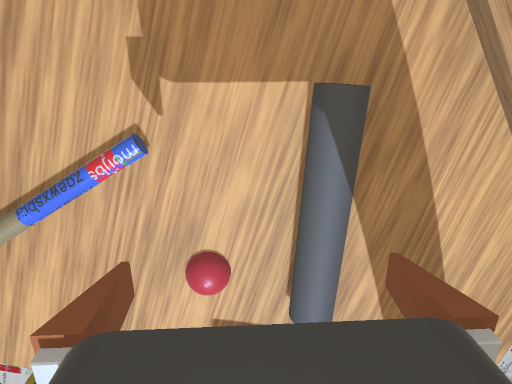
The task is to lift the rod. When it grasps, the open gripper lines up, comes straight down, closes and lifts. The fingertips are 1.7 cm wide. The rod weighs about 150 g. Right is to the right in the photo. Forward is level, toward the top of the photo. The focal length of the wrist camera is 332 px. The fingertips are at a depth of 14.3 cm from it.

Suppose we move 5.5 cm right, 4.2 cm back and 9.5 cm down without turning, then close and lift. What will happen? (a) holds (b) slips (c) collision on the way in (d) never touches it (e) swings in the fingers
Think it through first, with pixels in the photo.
Open fingertips: (253, 249) and (398, 244)
Their height above the table: 1.6 cm
Way in: clear.
The fingers overlap it by 1.9 cm from their tips.
Width at the pads: 3.4 cm
Once gripped, the pads press on it head-on.
Weight: about 150 g
Center of mass: (324, 214), 2.7 cm horizontally from the middle of where it's gripped
The pads can hold that.
Answer: a

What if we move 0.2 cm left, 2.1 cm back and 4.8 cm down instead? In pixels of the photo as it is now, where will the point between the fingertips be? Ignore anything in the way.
(252, 257)

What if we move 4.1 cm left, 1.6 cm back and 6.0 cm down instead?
(188, 241)
